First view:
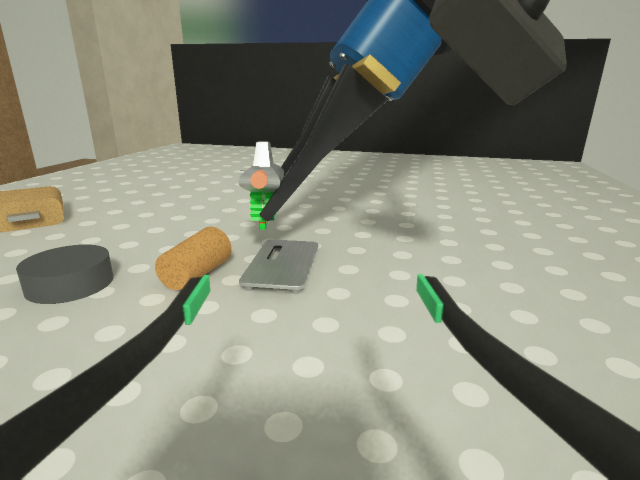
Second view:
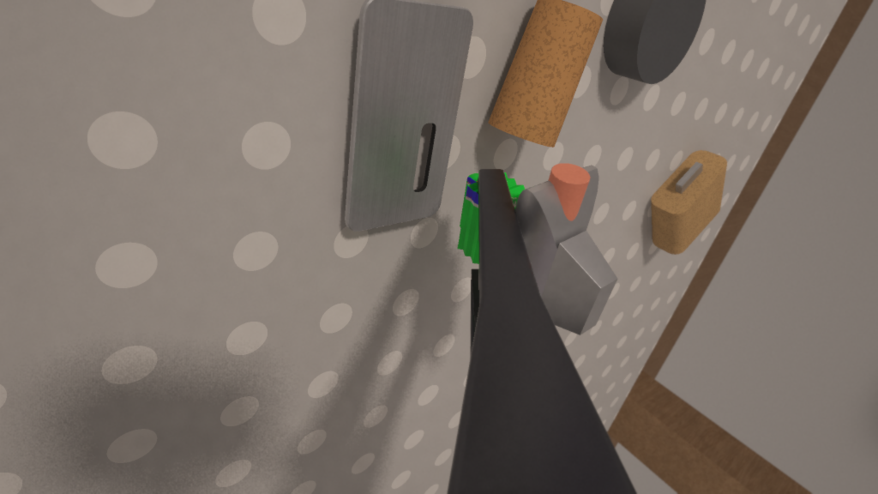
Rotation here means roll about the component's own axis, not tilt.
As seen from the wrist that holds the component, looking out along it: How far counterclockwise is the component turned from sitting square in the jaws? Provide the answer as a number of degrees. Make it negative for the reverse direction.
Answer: -7

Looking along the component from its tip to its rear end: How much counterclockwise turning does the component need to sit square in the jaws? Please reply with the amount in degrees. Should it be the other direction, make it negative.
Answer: -7
